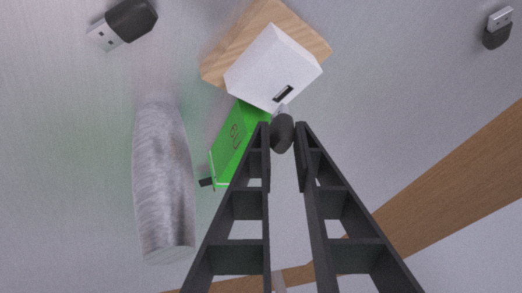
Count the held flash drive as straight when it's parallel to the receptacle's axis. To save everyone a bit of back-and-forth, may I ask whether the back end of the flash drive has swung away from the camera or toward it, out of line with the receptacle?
Toward

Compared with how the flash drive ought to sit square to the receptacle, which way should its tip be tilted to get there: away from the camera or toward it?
Toward it

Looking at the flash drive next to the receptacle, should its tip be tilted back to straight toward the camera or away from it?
Its tip should be tilted back toward the camera.

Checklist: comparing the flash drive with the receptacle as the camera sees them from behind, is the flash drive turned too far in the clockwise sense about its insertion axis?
No

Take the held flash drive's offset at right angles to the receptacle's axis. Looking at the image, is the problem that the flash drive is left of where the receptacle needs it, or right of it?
It's left of it.

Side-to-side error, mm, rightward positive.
-5.8 mm

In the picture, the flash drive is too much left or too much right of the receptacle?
Too much left

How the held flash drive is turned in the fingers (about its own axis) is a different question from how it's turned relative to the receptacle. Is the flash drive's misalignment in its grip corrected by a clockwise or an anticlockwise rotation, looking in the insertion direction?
Anticlockwise

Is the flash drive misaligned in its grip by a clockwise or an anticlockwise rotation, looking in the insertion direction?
Clockwise

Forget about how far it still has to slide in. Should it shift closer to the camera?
Yes

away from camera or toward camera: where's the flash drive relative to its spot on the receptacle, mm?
away from camera, 3.9 mm

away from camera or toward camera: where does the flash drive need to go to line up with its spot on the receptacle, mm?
toward camera, 3.9 mm

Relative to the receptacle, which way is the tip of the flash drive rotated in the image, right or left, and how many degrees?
Right, 9 degrees

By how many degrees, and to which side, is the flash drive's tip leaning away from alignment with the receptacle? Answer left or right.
9 degrees, right

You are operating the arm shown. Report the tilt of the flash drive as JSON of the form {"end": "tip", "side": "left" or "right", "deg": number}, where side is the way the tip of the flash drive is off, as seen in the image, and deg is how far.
{"end": "tip", "side": "right", "deg": 9}
